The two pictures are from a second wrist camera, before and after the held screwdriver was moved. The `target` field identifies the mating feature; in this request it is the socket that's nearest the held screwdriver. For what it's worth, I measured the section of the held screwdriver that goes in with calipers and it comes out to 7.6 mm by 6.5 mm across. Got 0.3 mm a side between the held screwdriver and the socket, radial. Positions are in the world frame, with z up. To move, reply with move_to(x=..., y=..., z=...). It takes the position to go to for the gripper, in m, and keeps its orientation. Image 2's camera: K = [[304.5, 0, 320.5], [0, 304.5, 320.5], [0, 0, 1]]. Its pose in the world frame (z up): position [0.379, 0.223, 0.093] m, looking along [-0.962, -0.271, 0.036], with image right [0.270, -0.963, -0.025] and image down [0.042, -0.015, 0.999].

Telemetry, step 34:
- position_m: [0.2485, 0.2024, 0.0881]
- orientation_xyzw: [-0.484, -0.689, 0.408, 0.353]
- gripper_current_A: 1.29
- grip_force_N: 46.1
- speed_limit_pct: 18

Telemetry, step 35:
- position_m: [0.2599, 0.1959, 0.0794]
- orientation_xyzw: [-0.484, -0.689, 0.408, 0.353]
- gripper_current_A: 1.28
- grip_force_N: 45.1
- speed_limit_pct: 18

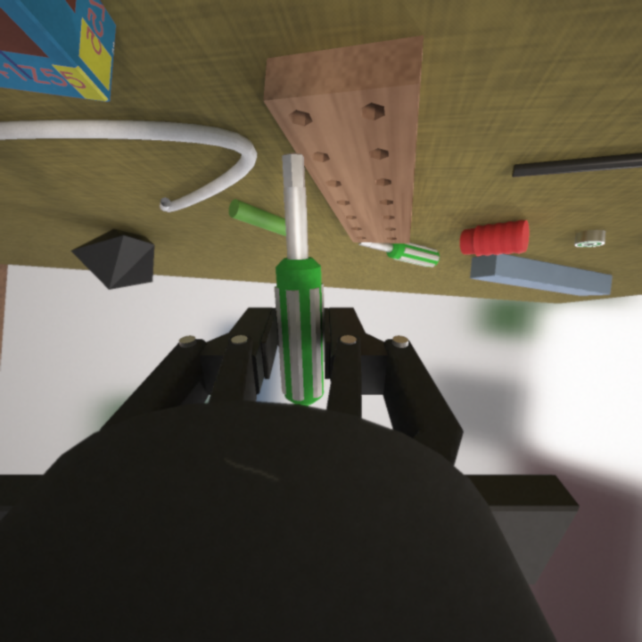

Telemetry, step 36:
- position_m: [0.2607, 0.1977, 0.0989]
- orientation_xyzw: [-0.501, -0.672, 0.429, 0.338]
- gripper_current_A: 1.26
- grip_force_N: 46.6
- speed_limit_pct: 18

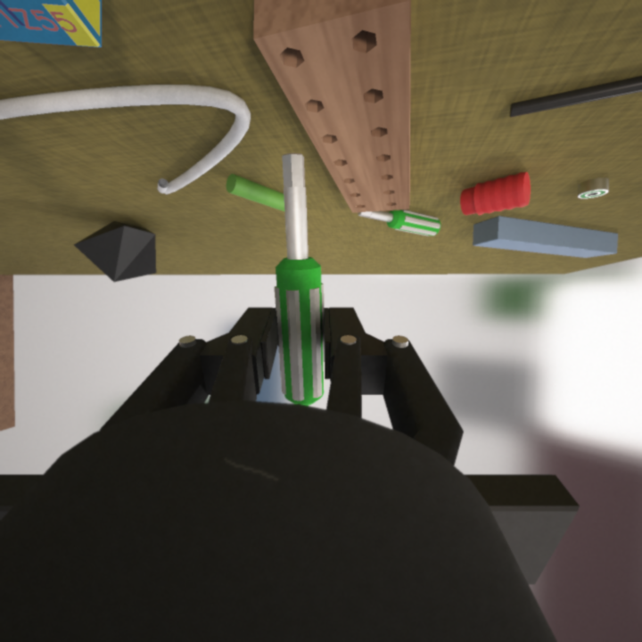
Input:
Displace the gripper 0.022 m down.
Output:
move_to(x=0.2607, y=0.1977, z=0.0769)
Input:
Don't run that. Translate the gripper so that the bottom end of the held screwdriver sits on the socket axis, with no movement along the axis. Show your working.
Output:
Now at [0.2607, 0.1977, 0.0989]
Move by [0.0006, 0.0011, 0.0000]
x: 0.2607 + 0.0006 = 0.2613
y: 0.1977 + 0.0011 = 0.1988
z: 0.0989 + 0.0000 = 0.0989
=> move_to(x=0.2613, y=0.1988, z=0.0989)
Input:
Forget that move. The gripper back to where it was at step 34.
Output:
move_to(x=0.2485, y=0.2024, z=0.0881)
